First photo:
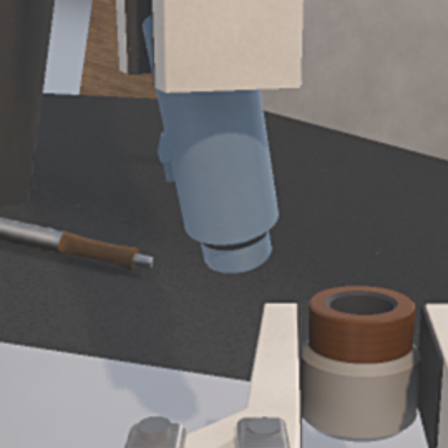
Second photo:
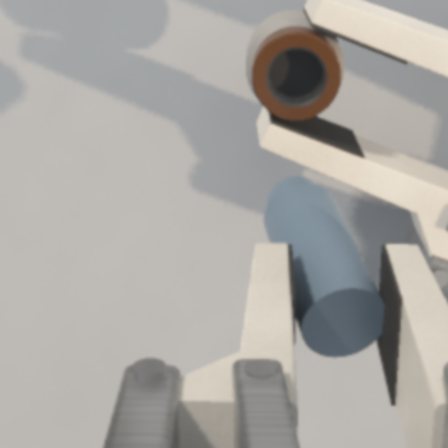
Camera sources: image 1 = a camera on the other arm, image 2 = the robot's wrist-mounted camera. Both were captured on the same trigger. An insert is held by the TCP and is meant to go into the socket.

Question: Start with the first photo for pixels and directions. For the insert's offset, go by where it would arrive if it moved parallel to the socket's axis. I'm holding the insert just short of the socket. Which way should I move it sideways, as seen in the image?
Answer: Right.

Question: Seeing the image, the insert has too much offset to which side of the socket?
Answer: The left

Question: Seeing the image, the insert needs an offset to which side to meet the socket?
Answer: The right

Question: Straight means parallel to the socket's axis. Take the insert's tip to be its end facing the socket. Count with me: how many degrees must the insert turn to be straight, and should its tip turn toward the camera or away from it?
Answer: 15.1 degrees, toward the camera.

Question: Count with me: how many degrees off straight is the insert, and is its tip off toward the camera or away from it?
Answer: 15.1 degrees, away from the camera.

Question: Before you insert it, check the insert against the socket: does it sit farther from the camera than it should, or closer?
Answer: Closer

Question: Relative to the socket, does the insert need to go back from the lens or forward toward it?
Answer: Back from the lens, 9 mm.

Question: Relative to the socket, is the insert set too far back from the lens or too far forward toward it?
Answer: Too far forward toward the lens, 9 mm.

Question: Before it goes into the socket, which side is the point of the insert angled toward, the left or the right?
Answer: It's angled toward the right.

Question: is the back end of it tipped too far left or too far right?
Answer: left
